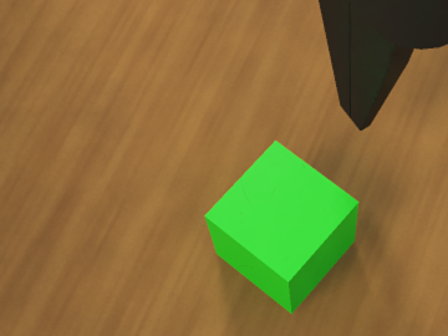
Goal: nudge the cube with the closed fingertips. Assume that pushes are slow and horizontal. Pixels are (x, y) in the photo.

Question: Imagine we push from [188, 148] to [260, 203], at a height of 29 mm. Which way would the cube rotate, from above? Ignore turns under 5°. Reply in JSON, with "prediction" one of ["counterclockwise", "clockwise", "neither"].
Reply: {"prediction": "neither"}
